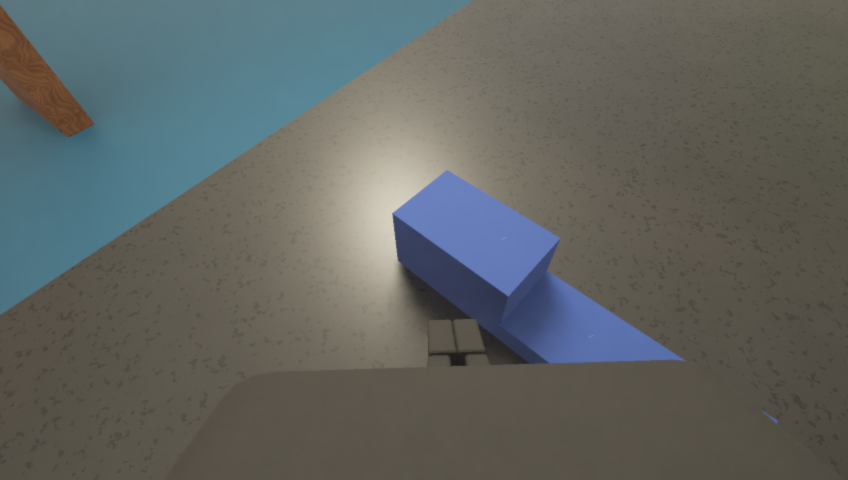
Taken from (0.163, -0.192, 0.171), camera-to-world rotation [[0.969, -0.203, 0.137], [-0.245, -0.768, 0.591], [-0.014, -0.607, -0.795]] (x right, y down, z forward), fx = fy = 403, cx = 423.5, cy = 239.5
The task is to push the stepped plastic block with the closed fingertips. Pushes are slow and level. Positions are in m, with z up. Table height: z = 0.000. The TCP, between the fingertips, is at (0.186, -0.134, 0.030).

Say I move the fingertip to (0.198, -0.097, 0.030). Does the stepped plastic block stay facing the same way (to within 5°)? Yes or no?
No

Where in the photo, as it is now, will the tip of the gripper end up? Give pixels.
(454, 252)

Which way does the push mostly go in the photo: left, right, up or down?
up

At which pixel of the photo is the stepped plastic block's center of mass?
(517, 289)

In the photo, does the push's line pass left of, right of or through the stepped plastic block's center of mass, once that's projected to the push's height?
Left of it

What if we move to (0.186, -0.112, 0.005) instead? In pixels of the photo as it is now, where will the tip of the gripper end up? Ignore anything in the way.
(435, 315)

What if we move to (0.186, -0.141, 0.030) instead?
(457, 355)

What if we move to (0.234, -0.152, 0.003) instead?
(572, 377)
